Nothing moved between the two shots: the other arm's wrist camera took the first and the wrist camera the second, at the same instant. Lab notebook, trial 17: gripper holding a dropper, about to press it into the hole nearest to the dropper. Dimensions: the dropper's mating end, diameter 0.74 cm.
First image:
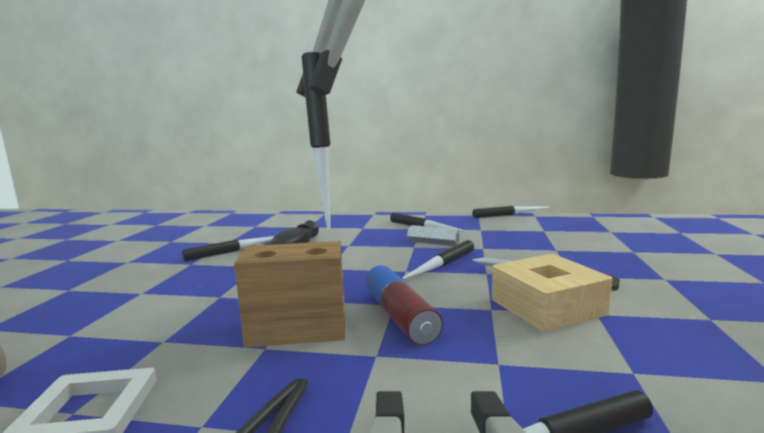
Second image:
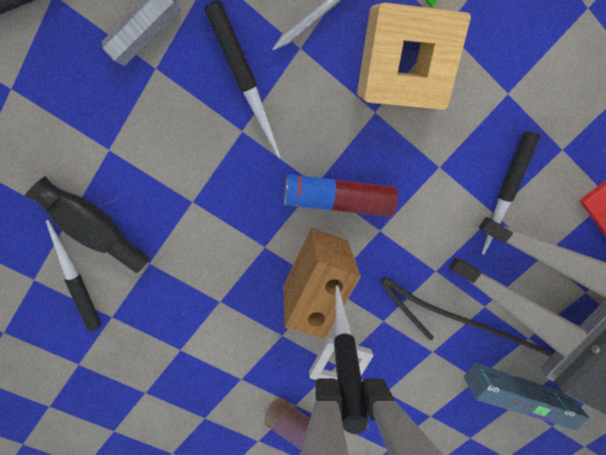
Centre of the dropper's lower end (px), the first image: (328, 229)
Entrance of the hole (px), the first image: (316, 251)
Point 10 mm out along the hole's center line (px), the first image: (315, 231)
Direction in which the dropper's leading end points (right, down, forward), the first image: [0.07, 0.98, 0.19]
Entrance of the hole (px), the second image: (333, 286)
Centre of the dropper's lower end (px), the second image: (337, 286)
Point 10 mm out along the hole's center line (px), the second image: (336, 297)
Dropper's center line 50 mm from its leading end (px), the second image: (346, 357)
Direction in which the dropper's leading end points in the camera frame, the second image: [0.00, -0.45, 0.89]
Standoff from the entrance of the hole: 9.8 mm
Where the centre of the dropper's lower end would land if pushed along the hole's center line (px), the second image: (334, 276)
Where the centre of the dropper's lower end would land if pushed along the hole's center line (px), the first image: (330, 248)

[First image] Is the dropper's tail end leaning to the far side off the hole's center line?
Yes

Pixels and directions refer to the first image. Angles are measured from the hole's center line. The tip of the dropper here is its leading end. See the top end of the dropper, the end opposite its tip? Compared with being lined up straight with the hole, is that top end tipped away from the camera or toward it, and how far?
Away from the camera, 3 degrees.

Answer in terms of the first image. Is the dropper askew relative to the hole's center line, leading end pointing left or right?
Right

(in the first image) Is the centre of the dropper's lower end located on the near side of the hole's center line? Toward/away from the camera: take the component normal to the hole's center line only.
No
